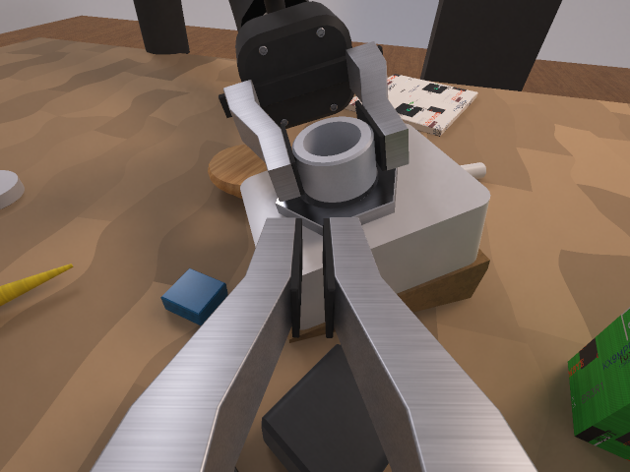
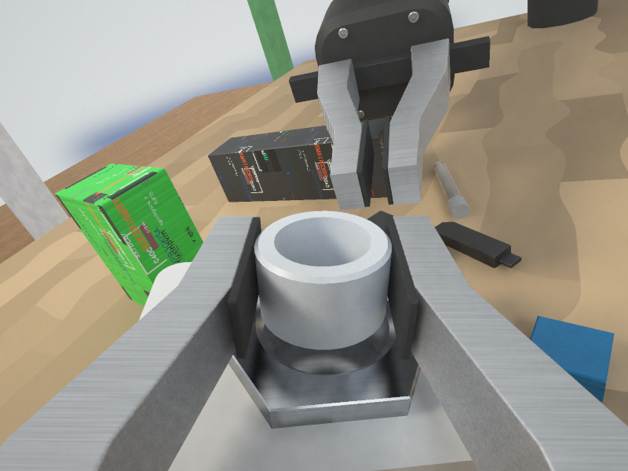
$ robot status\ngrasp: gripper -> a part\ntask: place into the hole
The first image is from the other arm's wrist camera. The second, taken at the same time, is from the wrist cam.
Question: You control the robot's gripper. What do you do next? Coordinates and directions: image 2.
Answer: Swing the part's tail end 2° closer to the camera, pivoting on its leading end. Shift the part 0.9 mm right and 2.1 mm closer to the camera. Then push it straight in.
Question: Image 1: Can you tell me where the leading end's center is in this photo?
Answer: [338, 176]
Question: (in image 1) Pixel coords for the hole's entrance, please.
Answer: [336, 180]
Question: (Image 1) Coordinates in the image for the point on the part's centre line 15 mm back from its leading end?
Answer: [333, 149]
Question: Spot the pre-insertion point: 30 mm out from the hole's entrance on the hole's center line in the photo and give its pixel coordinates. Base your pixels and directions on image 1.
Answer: [325, 122]
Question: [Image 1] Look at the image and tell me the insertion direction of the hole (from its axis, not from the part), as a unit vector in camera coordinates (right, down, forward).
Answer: [0.22, 0.67, 0.71]
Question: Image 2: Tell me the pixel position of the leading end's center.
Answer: [322, 303]
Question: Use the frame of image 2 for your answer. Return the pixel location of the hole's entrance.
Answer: [326, 318]
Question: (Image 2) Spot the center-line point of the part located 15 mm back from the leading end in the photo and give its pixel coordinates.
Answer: [322, 257]
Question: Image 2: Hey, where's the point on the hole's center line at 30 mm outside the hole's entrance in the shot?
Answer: [326, 223]
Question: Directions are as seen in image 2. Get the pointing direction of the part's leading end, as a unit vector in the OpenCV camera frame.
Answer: [0.01, 0.87, 0.49]
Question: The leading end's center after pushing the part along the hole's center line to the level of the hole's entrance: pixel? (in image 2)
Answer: [322, 312]
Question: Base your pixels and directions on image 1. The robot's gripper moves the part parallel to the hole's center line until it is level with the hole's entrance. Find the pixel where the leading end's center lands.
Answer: [339, 182]
